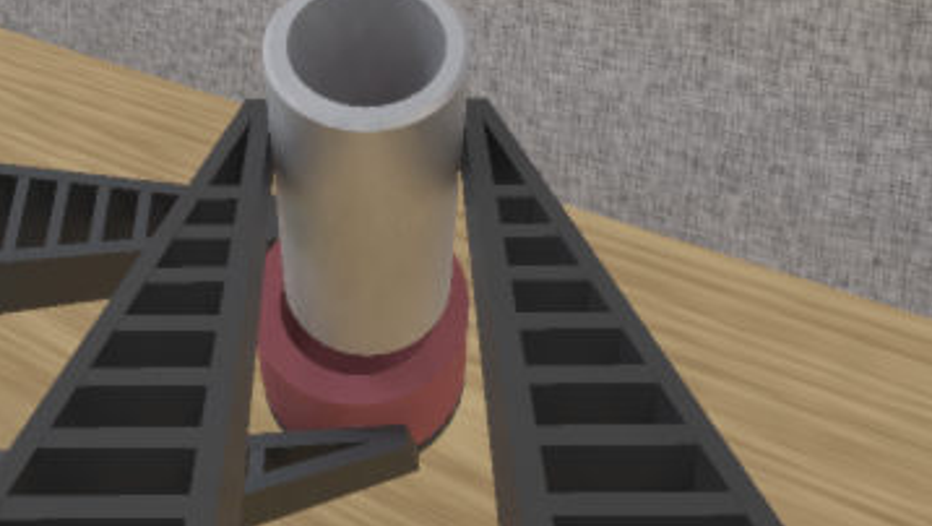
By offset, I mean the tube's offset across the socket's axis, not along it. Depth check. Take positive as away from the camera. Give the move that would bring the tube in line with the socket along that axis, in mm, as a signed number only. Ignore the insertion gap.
+2

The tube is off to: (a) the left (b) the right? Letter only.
b

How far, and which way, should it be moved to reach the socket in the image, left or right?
2 mm left
